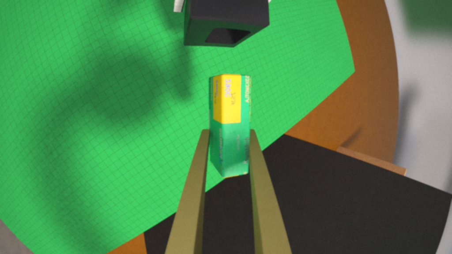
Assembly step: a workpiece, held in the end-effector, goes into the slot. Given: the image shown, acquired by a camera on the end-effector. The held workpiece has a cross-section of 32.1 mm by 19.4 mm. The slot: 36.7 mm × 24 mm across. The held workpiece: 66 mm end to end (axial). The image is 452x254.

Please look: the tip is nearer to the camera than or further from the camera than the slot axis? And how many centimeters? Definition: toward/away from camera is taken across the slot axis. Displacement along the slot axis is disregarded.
Hard to tell from this view: somewhere between 0.3 cm nearer and 0.8 cm further. A closer look or another angle would help.
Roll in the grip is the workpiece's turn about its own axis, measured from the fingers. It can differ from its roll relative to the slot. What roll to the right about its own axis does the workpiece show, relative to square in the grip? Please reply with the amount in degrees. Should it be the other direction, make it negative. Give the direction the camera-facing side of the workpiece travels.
21
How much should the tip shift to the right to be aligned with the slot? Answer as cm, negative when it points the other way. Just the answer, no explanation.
-0.2
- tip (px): [227, 75]
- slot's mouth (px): [225, 37]
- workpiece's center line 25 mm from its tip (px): [227, 112]
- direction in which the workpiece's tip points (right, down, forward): [0.00, -0.98, -0.22]
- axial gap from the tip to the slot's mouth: 2.7 cm
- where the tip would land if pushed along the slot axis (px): [227, 37]
